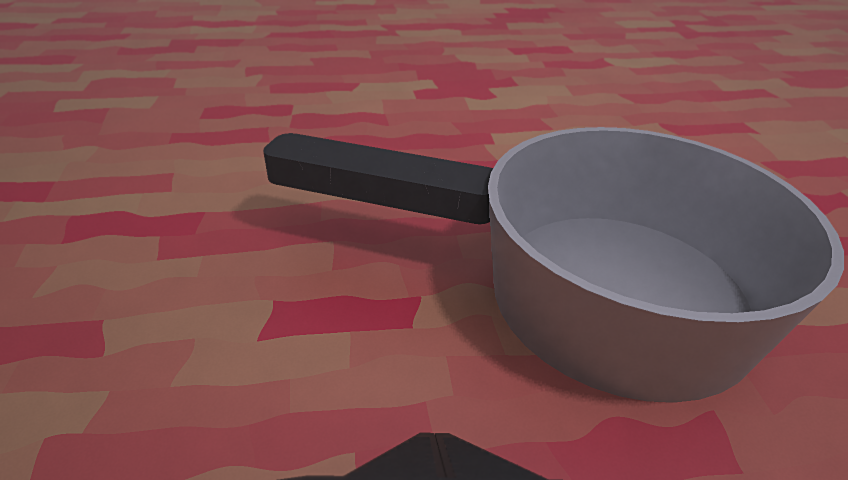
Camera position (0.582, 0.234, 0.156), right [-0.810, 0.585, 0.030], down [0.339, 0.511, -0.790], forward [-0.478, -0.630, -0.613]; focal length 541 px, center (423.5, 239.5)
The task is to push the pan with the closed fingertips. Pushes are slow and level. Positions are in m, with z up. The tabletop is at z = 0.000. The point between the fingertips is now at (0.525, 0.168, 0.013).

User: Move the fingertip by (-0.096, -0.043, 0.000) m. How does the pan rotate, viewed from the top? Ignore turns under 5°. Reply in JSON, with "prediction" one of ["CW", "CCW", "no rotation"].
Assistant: {"prediction": "CW"}
